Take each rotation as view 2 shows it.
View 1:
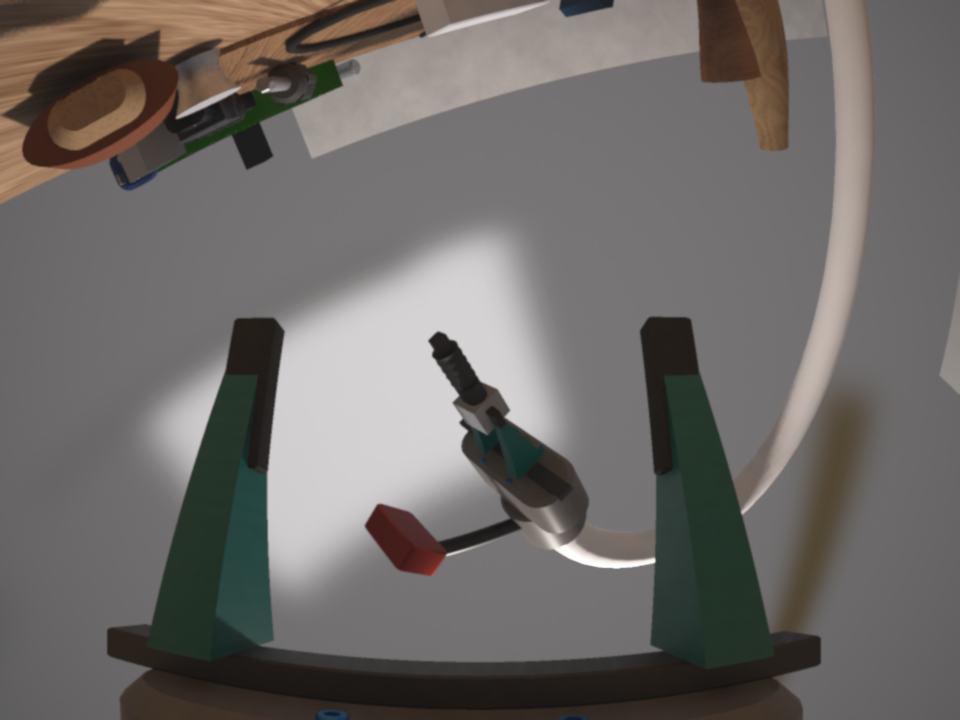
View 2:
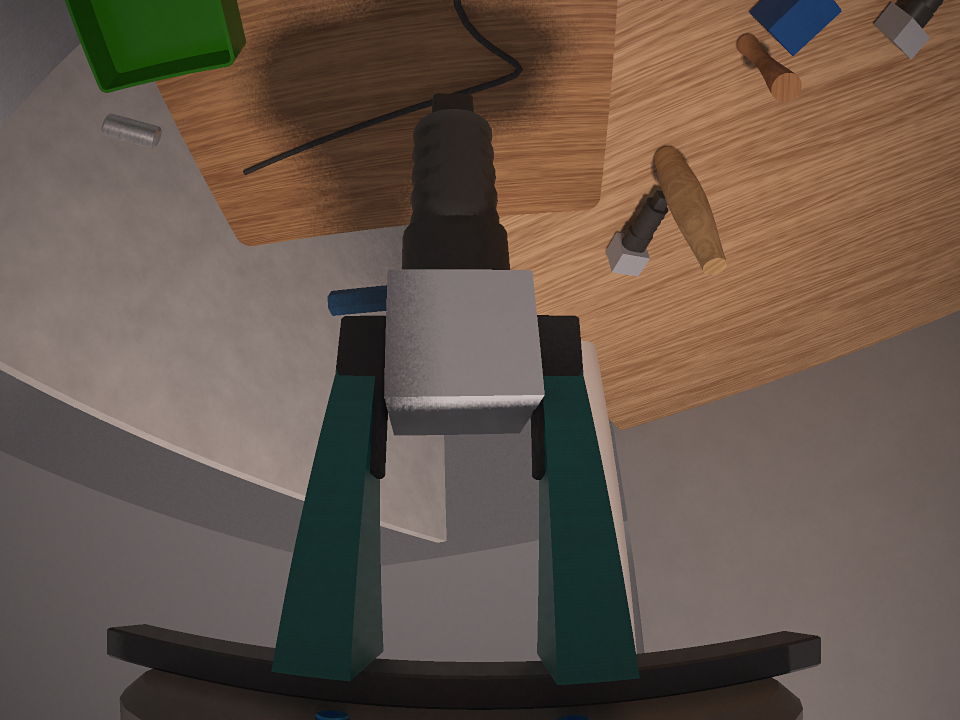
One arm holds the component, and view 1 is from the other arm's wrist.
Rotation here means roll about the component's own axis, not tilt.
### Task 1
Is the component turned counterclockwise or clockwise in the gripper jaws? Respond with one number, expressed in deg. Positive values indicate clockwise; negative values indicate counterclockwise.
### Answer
5
